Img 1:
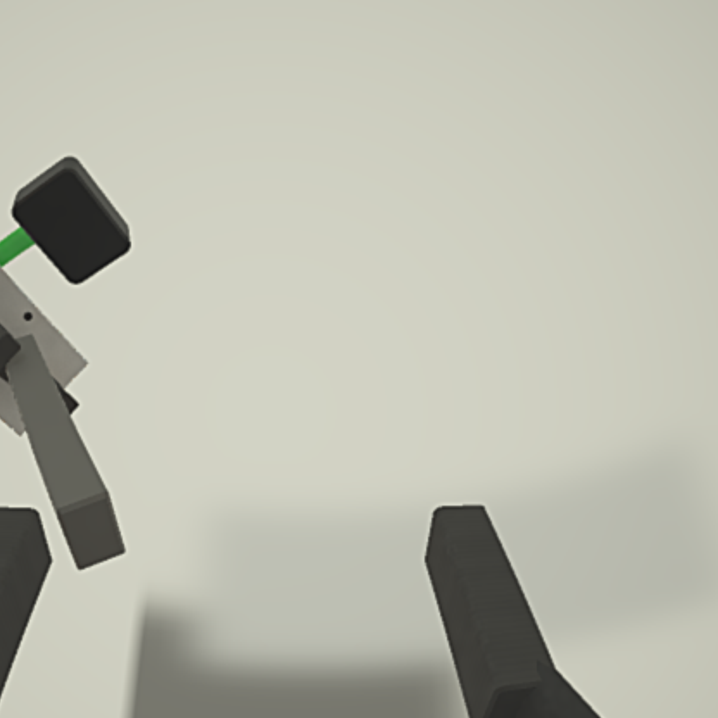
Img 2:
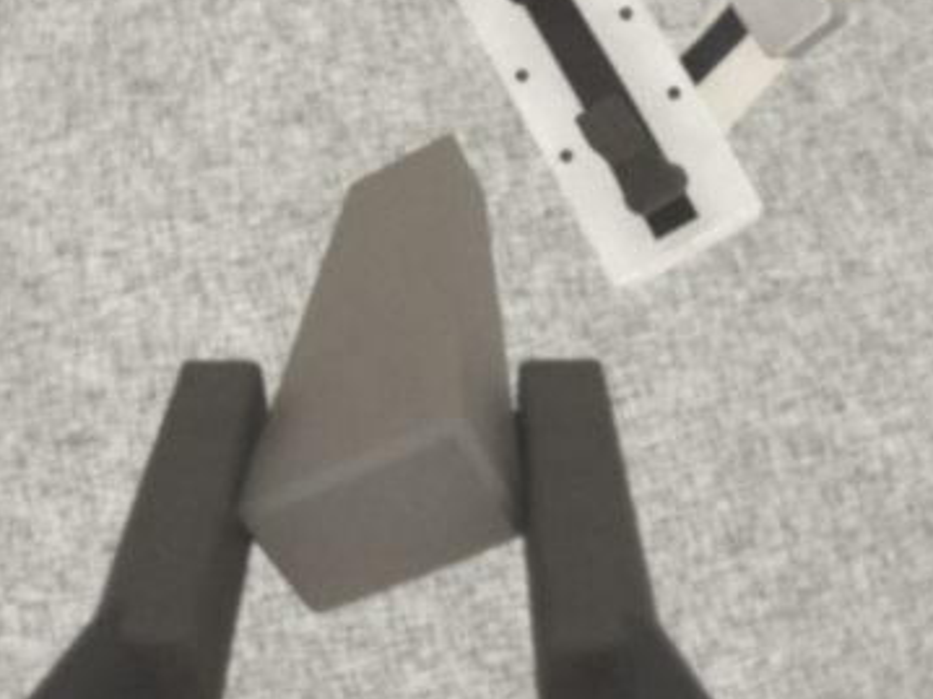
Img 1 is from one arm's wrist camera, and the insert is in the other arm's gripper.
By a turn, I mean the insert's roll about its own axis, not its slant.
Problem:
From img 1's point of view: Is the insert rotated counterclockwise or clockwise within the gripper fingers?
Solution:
clockwise
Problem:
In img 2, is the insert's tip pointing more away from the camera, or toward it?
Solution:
away
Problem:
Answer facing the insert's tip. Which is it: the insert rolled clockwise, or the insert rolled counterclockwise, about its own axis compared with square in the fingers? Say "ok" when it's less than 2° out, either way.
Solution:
clockwise
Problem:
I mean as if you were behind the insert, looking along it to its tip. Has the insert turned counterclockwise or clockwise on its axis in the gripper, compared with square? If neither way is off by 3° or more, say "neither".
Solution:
counterclockwise
